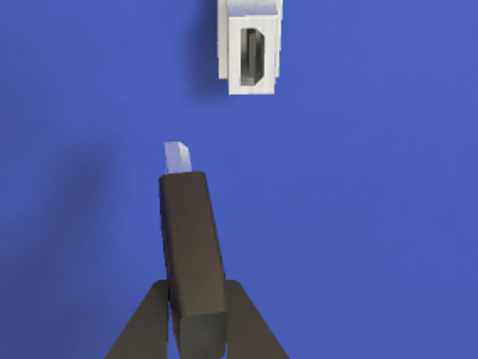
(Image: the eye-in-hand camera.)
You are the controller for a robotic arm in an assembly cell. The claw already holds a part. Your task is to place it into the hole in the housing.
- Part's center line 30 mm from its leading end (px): (197, 302)
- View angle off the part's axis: 48°
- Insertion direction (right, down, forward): [0.00, -0.59, 0.80]
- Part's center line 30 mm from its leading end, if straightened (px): (171, 292)
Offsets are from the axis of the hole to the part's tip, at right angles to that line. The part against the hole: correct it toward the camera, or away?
toward the camera
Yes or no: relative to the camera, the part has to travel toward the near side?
Yes
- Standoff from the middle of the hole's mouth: 22 mm
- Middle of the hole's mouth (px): (252, 57)
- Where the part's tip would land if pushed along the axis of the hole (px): (179, 98)
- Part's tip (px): (176, 165)
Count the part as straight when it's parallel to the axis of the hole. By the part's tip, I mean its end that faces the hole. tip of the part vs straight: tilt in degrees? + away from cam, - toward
-6°
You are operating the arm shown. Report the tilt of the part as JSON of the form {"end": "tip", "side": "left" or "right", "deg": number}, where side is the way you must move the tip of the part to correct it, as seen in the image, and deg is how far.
{"end": "tip", "side": "right", "deg": 8}
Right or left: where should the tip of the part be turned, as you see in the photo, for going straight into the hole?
right
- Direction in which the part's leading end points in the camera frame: [-0.14, -0.67, 0.73]
